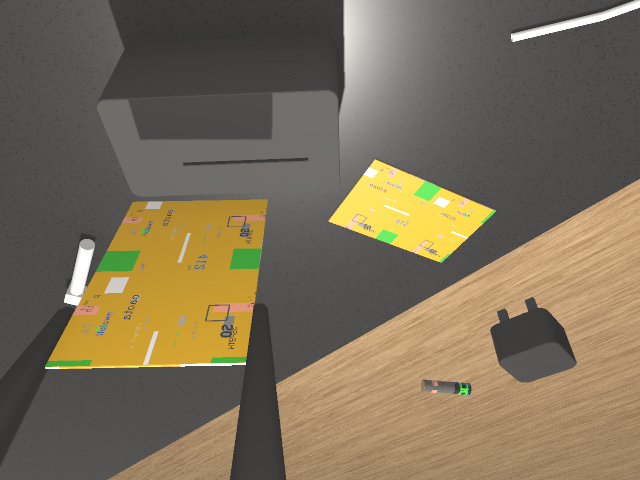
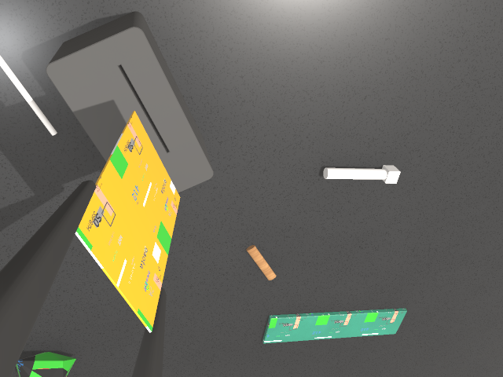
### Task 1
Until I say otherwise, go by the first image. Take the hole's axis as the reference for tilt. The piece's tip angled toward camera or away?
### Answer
away

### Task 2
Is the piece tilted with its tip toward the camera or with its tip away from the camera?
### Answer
It's tilted 12° with its tip away from the camera.

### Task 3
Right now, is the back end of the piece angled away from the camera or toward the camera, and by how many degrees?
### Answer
Toward the camera, 12 degrees

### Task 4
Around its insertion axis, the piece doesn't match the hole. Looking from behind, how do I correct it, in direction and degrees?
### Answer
Counter-clockwise by 2°

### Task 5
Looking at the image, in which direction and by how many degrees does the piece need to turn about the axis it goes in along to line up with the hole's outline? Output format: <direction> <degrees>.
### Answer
counterclockwise 2

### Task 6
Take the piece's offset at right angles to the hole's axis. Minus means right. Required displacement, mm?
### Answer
-15.1 mm

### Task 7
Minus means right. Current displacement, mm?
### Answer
15.1 mm

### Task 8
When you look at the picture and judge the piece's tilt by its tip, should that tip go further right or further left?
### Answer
The tip should go further left.

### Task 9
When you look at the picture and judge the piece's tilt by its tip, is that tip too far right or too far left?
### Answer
The tip is too far right.
